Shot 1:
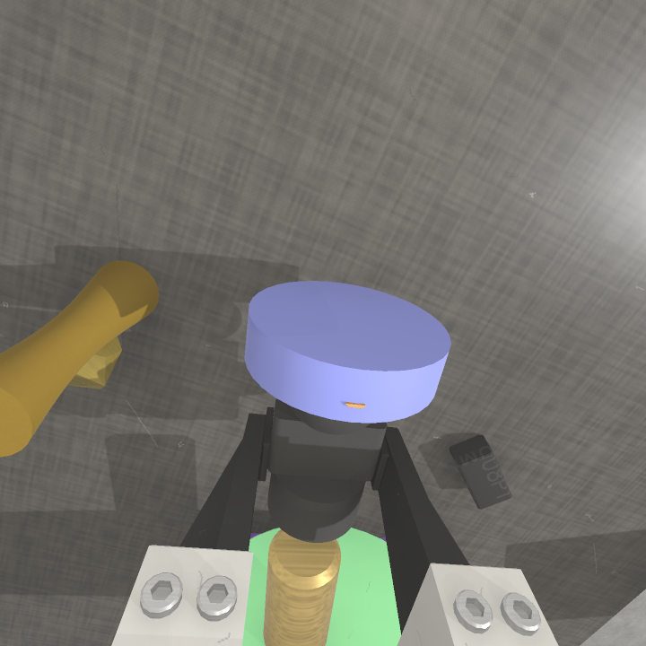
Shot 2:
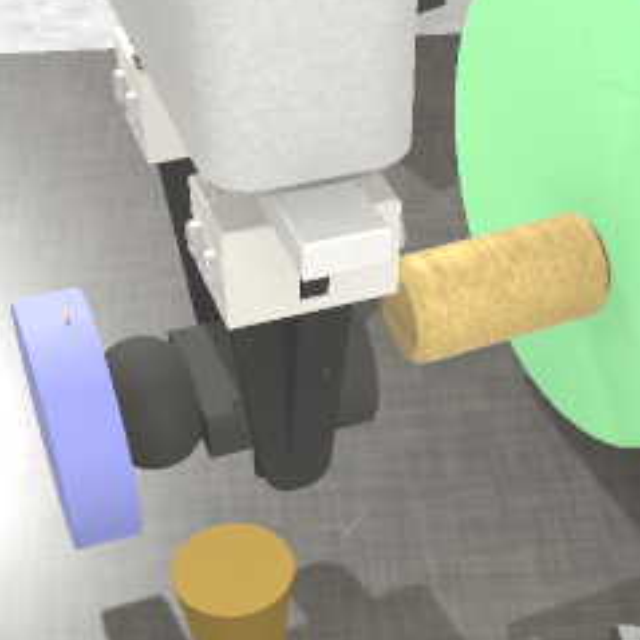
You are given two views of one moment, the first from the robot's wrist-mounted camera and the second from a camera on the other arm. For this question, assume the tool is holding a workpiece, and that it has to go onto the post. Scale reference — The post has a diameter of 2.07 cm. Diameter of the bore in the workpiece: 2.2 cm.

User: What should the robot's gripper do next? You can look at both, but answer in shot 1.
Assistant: Tilt the workpiece's rear end 3° left, pivoting on its leading end. Shift the workpiece 8.4 mm to the near side. Then guide it straight on.
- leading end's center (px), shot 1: (312, 502)
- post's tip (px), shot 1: (305, 547)
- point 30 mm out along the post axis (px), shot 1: (315, 467)
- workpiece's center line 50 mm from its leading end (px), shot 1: (342, 354)
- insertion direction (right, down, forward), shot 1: [-0.10, 0.91, 0.41]
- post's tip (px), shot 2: (398, 314)
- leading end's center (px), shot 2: (354, 355)
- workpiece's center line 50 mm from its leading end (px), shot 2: (98, 414)
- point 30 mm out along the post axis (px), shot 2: (249, 355)
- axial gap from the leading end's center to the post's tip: 8.5 mm
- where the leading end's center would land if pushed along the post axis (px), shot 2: (394, 344)
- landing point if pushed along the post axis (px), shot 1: (310, 522)
